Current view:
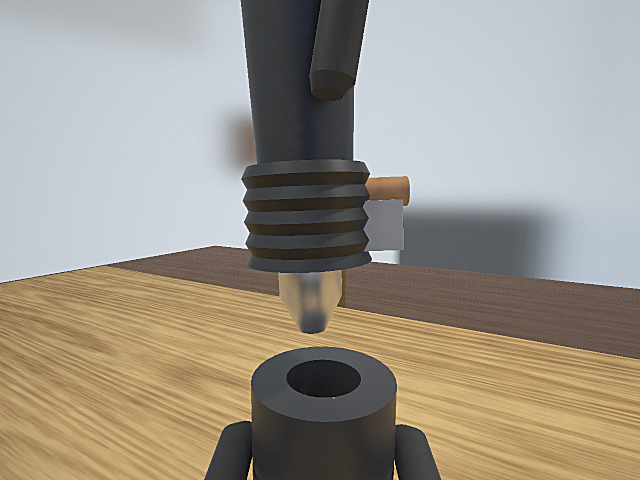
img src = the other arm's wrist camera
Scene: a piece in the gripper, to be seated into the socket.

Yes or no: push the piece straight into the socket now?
No. Tilt the piece's tail end 3° right, pivoting on its tip. Shift the piece 2 mm right and 5 mm toward the camera. Then guide it straight in.
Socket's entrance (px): (323, 376)
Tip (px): (312, 328)
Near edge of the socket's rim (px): (324, 397)
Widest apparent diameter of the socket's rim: 75 px
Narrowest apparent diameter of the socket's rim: 38 px
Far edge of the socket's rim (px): (323, 359)
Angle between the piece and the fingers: 12°
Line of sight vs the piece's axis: 69°
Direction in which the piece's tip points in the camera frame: [0.04, 0.99, 0.12]
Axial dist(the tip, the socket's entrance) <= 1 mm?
No
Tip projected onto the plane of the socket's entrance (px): (312, 364)
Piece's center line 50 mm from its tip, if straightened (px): (313, 78)
